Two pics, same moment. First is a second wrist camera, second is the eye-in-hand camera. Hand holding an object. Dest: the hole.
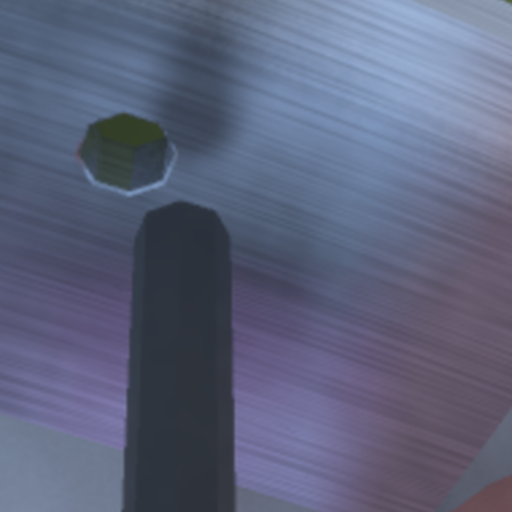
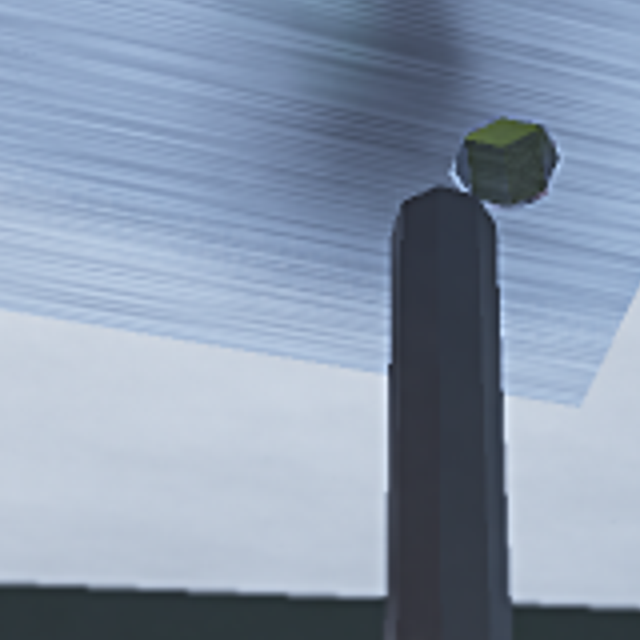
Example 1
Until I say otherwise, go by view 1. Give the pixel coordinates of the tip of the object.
(182, 237)

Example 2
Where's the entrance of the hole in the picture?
(126, 154)

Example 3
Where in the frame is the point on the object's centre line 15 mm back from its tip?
(180, 364)

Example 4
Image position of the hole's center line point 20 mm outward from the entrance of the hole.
(102, 301)

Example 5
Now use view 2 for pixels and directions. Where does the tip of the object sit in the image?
(443, 230)

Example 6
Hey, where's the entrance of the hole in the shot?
(506, 166)

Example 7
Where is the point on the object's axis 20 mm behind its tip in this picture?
(445, 426)

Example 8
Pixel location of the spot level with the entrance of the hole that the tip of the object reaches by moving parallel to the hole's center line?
(436, 150)

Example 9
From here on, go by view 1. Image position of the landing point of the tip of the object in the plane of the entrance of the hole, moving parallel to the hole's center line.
(188, 176)

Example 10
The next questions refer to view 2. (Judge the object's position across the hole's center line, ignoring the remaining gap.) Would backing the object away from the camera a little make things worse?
No

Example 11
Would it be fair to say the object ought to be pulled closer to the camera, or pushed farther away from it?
pushed

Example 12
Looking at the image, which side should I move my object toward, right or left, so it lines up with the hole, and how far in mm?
Right, 5 mm

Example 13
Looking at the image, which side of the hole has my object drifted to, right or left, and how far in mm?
Left, 5 mm

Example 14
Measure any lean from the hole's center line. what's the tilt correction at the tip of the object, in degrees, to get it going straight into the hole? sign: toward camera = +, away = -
+3°

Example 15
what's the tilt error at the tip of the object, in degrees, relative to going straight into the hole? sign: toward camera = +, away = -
-3°

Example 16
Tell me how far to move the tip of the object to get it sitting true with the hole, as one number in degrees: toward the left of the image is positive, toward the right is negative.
3°

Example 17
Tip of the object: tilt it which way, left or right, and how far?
3° to the left

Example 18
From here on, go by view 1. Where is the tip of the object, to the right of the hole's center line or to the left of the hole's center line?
Right

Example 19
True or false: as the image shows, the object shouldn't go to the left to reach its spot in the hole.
False
